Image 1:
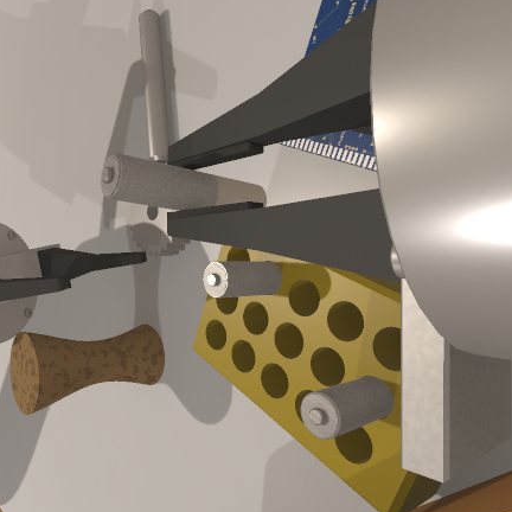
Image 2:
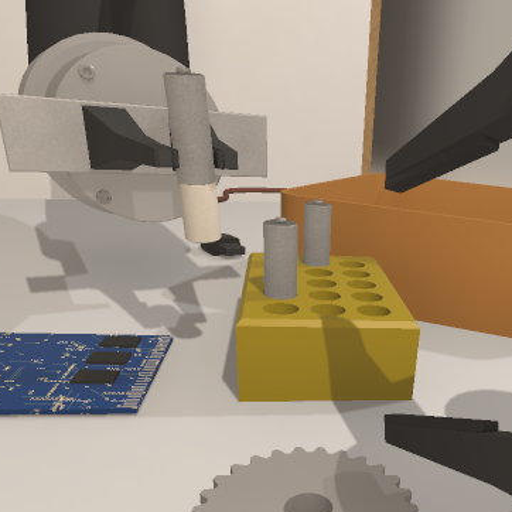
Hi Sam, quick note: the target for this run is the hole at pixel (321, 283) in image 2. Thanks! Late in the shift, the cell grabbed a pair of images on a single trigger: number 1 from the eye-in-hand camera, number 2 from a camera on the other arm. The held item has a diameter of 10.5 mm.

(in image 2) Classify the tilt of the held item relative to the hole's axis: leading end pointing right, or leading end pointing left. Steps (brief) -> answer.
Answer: Leading end at (203, 238)
30 mm back along its center line: (190, 131)
If it were straight, that would be at (196, 130)
The difference has a component of 4.8 px left
At about 3.78 px/mm, that's 4.8 / 3.78 = 1.3 mm
Its rear end leans asin(1.3 / 30) = 2° that way, so its leading end points right
Final answer: Right
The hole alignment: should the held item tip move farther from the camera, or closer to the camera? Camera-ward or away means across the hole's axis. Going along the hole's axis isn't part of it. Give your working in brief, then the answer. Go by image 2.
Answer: Image 2: leading end at (203, 238), hole at (321, 283)
Image 1: leading end at (253, 203), hole at (288, 340)
Let g be the gap along the axis, d the offset away from image 2's camera, and s the offset to the right in image 2
s ≈ -37.7 mm
In image 2 it looks 11.7 mm out along the axis: 0.96 g + 0.28 d + 0.03 s = 11.7
In image 1 it looks 1.4 mm out along the axis: 0.63 g - 0.62 d + 0.46 s = 1.4
Solving: g = 17.1 mm, d = -12.8 mm
Final answer: Farther
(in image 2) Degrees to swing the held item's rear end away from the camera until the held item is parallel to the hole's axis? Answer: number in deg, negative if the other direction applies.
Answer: 6
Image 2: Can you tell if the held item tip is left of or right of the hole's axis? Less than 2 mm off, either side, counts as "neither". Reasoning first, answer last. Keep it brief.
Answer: Leading end at (203, 238), hole at (321, 283)
Gap along the axis ≈ 16.9 mm
Pushed straight in, it lands at (206, 291)
Its miss has a component of 114.3 px left
Scale that way ≈ 3.03 px/mm
Offset = 114.3 / 3.03 = 37.7 mm
Final answer: Left
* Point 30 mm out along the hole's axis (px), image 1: (215, 352)
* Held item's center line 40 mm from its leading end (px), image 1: (125, 178)
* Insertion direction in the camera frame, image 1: [0.80, 0.00, 0.61]
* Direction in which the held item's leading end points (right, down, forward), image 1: [0.84, 0.08, 0.54]
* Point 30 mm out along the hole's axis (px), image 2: (324, 195)
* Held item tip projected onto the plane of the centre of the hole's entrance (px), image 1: (292, 208)
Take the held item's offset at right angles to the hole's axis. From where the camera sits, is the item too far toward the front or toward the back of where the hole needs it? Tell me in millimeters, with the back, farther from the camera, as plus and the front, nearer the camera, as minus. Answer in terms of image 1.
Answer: -3.3 mm
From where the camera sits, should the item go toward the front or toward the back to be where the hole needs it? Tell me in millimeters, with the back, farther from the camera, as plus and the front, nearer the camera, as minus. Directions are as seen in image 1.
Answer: +3.3 mm
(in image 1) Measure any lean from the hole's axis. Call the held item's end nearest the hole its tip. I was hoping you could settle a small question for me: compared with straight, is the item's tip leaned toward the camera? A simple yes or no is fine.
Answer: Yes
